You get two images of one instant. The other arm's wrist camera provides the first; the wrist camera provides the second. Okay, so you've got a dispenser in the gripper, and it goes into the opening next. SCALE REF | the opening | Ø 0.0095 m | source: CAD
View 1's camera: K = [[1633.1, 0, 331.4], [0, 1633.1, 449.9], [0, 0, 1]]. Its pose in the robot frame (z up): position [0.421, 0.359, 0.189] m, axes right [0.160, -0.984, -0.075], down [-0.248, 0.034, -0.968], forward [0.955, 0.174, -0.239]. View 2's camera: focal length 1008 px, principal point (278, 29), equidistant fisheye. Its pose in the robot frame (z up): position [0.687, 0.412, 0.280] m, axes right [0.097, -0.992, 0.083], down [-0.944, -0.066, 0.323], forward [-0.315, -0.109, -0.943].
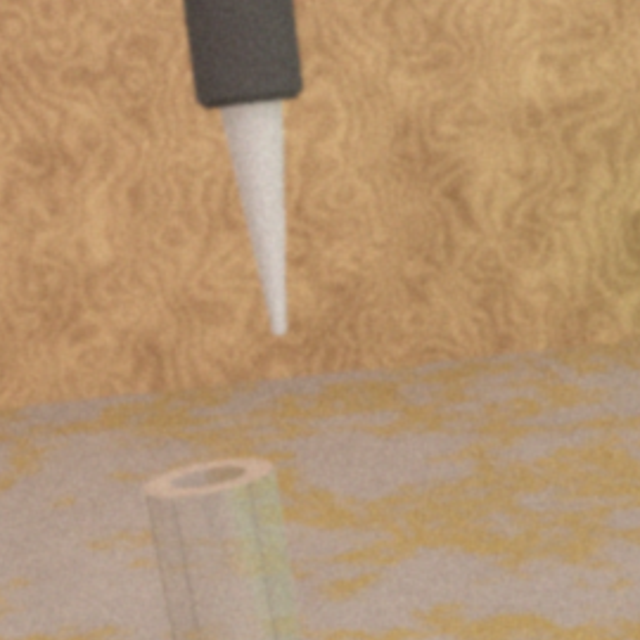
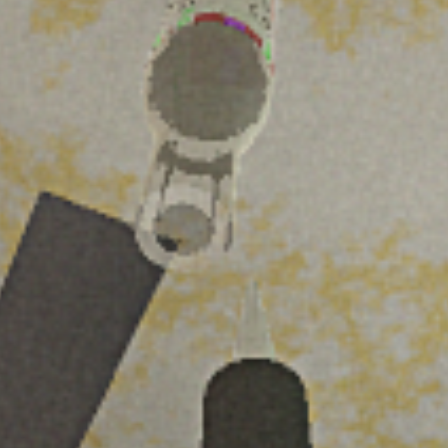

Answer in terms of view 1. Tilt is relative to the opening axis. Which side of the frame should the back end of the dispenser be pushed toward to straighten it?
Left
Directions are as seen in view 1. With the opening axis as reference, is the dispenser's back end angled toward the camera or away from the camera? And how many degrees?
1 degree away
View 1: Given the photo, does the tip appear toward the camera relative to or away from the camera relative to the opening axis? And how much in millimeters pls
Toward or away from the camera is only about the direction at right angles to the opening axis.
1.5 mm toward
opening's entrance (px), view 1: (208, 477)
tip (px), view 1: (279, 333)
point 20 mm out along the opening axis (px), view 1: (178, 314)
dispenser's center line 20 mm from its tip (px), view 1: (258, 161)
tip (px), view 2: (251, 283)
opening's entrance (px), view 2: (183, 229)
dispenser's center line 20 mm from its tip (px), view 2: (254, 363)
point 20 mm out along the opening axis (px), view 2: (171, 299)
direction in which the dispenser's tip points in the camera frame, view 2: [-0.04, -0.29, 0.96]
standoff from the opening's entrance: 16.0 mm
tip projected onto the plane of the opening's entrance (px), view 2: (254, 228)
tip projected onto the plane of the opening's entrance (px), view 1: (301, 463)
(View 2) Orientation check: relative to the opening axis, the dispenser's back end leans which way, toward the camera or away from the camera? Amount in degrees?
2 degrees toward
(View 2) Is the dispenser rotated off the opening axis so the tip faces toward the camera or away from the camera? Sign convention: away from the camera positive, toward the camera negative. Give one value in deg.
2
